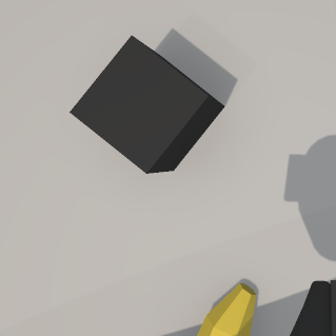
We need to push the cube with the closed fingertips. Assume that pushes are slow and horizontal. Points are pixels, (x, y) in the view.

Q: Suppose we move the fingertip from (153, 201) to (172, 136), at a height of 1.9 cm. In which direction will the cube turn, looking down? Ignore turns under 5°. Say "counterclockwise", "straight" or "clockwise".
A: counterclockwise
